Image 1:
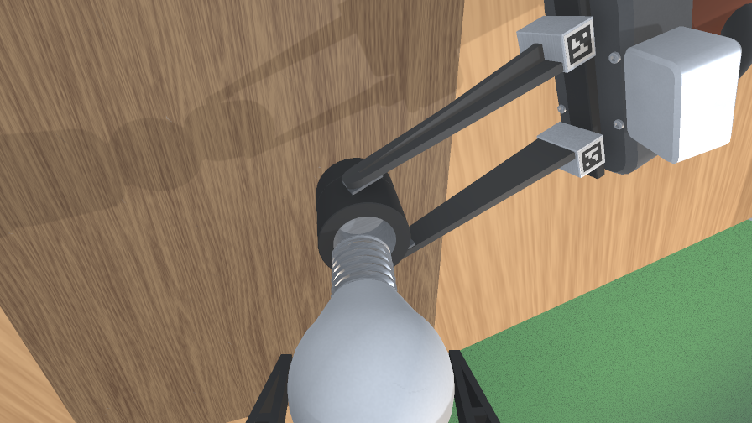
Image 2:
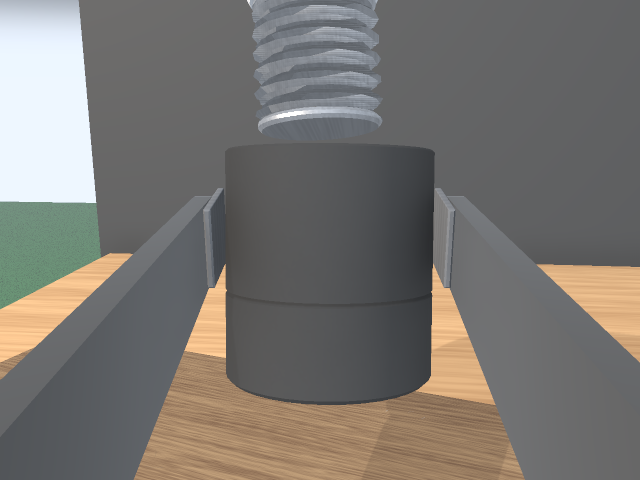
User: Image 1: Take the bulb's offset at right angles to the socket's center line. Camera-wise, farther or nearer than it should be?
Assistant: Farther
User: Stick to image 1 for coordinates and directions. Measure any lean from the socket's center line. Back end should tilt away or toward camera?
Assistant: toward
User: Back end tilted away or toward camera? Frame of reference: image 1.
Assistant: away
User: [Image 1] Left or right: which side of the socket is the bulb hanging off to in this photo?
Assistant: left
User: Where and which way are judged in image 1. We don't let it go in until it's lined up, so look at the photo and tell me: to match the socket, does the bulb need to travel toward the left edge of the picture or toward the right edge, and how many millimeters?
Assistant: Toward the right edge, 2.6 mm
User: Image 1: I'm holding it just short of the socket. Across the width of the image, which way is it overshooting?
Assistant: To the left.
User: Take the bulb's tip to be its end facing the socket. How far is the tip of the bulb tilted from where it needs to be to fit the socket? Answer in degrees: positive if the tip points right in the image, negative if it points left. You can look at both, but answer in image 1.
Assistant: +4.1°
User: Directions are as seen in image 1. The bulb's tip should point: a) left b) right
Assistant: a
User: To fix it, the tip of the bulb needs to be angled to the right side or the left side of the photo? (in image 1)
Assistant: It needs to be angled to the left side.
